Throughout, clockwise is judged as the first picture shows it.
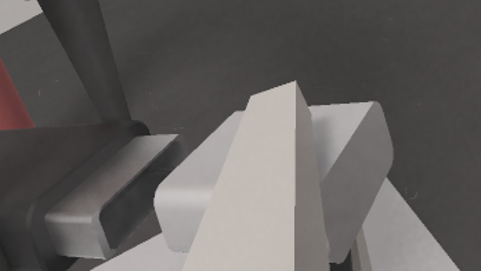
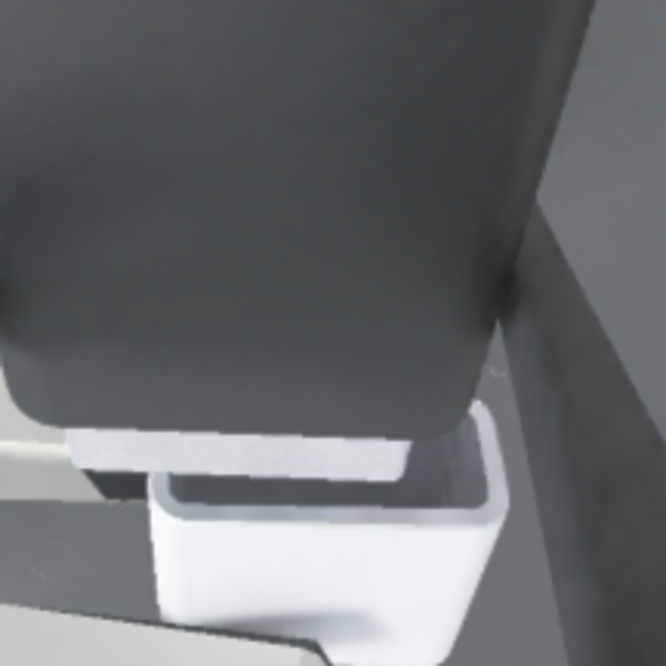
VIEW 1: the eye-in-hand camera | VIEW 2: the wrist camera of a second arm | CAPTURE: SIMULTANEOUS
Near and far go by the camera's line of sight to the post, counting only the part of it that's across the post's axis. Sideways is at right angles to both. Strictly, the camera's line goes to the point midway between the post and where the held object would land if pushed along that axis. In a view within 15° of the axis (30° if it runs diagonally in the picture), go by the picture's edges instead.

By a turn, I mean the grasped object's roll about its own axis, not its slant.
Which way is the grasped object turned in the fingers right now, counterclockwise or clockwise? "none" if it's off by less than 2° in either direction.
Clockwise
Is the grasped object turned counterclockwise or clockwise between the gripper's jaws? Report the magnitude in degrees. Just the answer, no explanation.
Clockwise, 13°
